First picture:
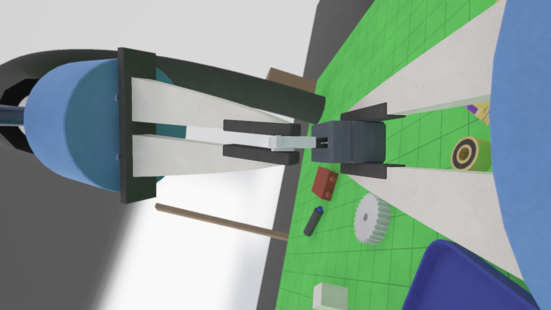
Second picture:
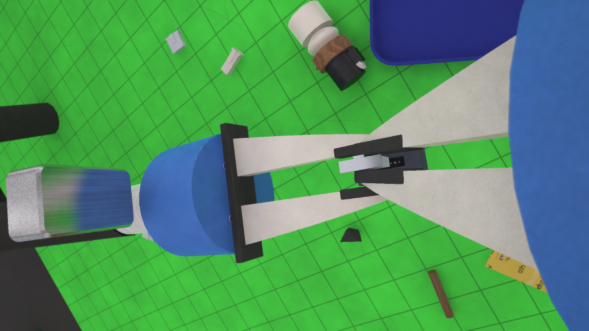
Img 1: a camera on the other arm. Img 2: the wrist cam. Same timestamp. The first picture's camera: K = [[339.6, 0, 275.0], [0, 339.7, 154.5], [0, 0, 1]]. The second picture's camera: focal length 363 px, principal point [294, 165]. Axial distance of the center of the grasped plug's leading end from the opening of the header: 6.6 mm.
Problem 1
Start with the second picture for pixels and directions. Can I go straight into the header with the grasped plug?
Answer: No. Move the grasped plug 1.2 mm up in the image and 5.0 mm toward the camera. Then slide it straight in.
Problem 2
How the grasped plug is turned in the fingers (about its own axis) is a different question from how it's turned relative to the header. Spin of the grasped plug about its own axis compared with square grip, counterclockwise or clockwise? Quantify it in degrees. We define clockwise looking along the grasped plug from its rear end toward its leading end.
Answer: 7.7 degrees counterclockwise
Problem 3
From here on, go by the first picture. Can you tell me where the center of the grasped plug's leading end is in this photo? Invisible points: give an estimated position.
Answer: [310, 142]
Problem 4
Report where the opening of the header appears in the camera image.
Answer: [321, 142]
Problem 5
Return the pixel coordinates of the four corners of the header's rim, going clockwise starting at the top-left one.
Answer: [315, 138], [327, 136], [327, 147], [315, 148]
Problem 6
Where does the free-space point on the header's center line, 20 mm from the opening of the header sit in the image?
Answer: [277, 142]
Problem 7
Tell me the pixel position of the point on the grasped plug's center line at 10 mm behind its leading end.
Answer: [287, 142]
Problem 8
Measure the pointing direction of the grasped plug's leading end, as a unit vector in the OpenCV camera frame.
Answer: [0.98, 0.00, 0.19]
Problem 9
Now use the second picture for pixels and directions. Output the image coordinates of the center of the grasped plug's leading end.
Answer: [371, 164]
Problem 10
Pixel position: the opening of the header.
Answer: [385, 163]
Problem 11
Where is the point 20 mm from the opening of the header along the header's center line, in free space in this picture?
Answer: [373, 162]
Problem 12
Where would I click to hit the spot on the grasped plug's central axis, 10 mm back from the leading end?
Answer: [364, 164]
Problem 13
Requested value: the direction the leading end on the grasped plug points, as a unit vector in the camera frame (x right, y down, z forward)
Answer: [0.48, 0.02, 0.88]
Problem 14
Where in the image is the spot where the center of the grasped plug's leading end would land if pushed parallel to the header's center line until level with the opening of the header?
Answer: [375, 165]
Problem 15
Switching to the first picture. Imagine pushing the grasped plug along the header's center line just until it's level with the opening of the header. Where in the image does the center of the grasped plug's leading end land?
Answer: [324, 142]
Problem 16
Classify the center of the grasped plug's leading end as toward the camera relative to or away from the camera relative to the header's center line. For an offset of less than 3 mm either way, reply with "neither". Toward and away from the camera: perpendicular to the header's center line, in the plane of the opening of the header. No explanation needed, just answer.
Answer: toward
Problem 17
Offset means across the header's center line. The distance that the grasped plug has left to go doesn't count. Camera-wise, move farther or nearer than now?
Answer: Farther
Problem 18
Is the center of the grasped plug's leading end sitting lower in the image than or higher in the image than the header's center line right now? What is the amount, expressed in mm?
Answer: 0.0 mm
